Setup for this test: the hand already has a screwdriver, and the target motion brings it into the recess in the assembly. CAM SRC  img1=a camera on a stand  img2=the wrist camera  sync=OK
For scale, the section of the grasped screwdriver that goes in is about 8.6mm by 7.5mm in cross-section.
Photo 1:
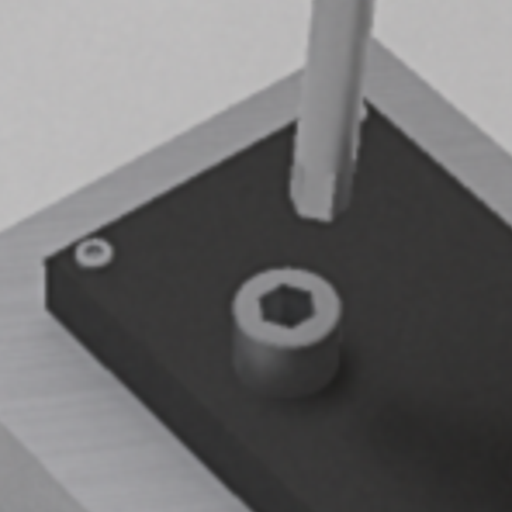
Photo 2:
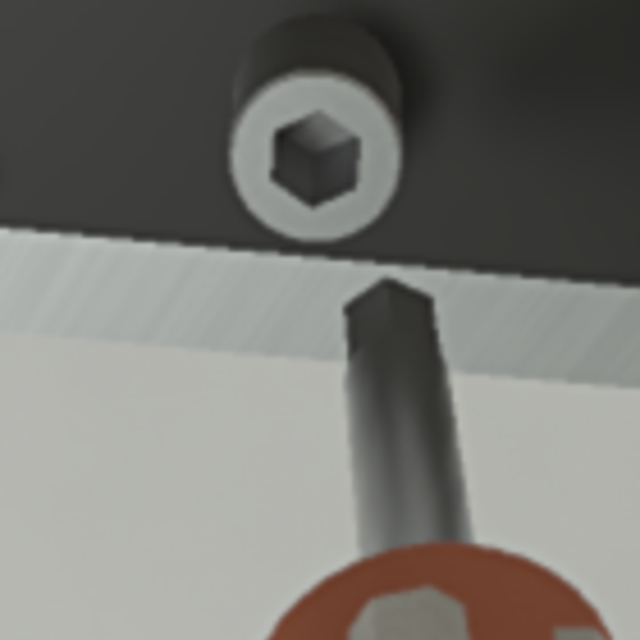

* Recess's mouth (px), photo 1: [287, 306]
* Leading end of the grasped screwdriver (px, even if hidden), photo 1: [319, 202]
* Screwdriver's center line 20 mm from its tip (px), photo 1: [331, 101]
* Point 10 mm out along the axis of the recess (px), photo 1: [287, 259]
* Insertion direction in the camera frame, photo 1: [-0.03, 0.76, 0.64]
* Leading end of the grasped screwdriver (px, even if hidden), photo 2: [389, 322]
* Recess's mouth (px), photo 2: [315, 160]
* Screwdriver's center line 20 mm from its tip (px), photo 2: [404, 448]
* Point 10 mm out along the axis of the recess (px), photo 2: [314, 215]
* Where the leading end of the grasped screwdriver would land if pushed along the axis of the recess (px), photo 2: [387, 164]
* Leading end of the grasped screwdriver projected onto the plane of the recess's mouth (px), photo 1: [316, 331]
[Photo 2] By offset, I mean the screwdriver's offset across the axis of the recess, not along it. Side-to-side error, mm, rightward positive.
7 mm
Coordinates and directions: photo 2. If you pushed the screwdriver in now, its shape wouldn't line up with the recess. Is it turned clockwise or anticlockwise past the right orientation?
It's turned anticlockwise past it.
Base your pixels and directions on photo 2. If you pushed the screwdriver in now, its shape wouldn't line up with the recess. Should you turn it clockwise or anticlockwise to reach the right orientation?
Turn it clockwise.
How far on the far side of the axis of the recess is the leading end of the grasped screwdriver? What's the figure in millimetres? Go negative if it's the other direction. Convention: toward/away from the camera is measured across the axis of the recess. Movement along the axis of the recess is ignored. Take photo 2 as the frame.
0
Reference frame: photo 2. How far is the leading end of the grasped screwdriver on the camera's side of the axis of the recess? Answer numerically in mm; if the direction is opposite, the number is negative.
0
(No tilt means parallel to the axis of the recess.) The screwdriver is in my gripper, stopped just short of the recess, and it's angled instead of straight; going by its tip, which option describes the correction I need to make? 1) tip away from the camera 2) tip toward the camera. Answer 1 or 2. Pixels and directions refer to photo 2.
2
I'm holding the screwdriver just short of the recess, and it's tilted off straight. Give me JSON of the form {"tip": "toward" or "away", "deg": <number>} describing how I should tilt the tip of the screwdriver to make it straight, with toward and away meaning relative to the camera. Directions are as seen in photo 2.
{"tip": "toward", "deg": 3}
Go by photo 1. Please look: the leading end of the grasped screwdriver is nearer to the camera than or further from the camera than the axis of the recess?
Nearer
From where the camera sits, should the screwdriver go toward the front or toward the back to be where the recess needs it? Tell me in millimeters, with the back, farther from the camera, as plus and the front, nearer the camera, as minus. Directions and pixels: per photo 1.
+5 mm
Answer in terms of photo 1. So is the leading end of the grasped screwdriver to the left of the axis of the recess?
No
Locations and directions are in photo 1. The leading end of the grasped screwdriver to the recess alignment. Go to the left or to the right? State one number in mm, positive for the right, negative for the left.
-4
